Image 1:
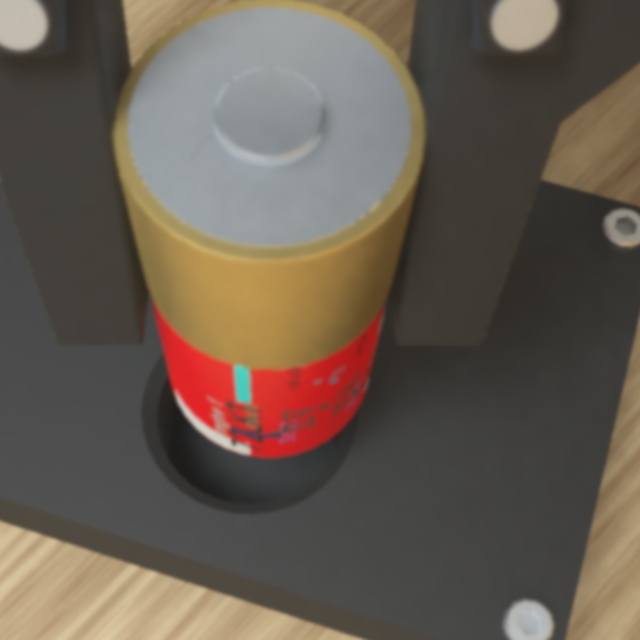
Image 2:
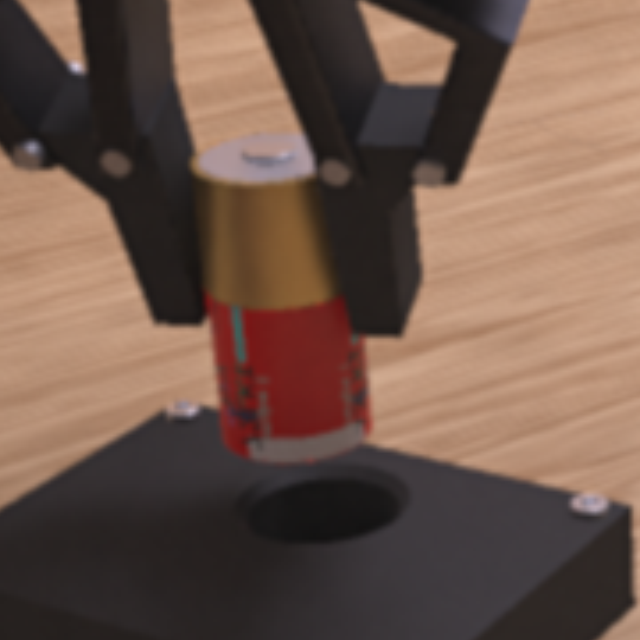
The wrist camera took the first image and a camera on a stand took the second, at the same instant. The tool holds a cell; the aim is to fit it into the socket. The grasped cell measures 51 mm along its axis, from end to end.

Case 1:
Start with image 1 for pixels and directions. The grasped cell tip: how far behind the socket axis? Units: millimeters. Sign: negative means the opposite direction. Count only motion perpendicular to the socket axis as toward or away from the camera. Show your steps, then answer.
Image 1: bottom at (269, 363), socket at (249, 409)
Image 2: bottom at (298, 431), socket at (322, 502)
Let g be the gap along the axis, d the offset away from image 1's camera, and s the offset to the right in image 1
s ≈ 2.9 mm
In image 1 it looks 5.8 mm out along the axis: 0.36 g + 0.93 d - 0.03 s = 5.8
In image 2 it looks 12.6 mm out along the axis: 0.89 g - 0.43 d + 0.14 s = 12.6
Solving: g = 14.1 mm, d = 0.9 mm
So: 0.9
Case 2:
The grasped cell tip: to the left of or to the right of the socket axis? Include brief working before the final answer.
Bottom at (269, 363), socket at (249, 409)
Gap along the axis ≈ 14.1 mm
Pushed straight in, it lands at (269, 403)
Its miss has a component of 19.8 px to the right
Scale that way ≈ 6.93 px/mm
Offset = 19.8 / 6.93 = 2.9 mm
So: right
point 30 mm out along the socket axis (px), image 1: (244, 316)
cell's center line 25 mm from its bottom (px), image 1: (269, 270)
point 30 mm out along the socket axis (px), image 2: (307, 346)
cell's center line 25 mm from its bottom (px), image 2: (284, 297)
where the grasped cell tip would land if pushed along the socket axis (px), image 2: (305, 504)
